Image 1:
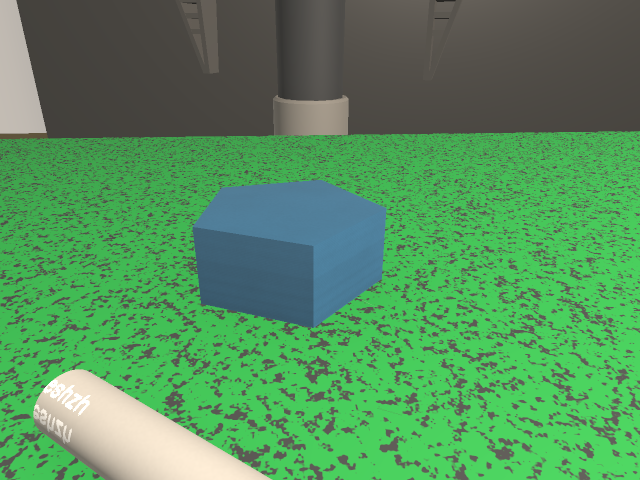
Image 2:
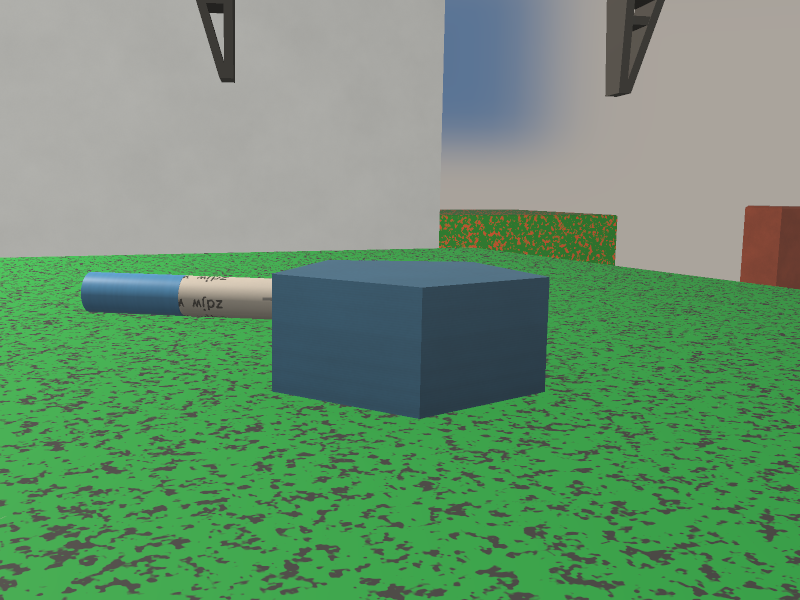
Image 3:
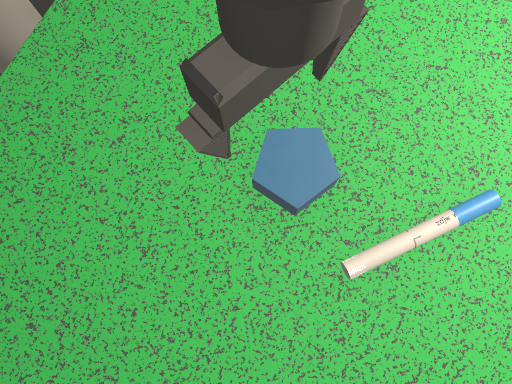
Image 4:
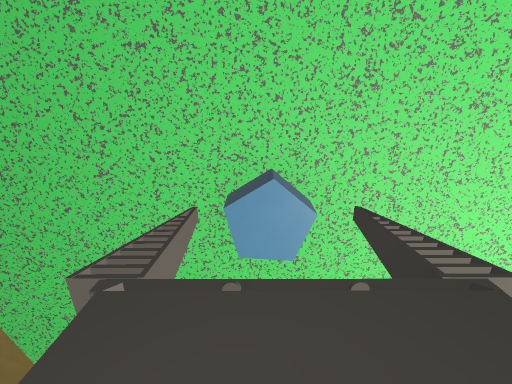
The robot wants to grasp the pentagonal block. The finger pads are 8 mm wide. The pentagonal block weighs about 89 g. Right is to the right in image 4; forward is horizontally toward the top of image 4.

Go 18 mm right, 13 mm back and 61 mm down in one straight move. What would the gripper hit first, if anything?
The pentagonal block
